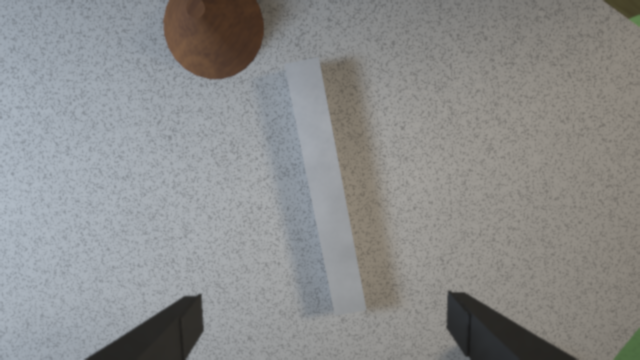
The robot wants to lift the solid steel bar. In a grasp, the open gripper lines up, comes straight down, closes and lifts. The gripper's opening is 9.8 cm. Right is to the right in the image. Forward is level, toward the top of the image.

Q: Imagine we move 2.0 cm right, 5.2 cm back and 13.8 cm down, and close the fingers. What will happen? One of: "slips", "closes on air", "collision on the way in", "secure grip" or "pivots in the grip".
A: pivots in the grip

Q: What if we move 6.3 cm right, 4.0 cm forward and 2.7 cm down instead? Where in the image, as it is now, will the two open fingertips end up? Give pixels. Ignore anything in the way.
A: (353, 201) and (561, 198)

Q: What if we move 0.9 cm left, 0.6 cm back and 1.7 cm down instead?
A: (198, 305) and (411, 303)
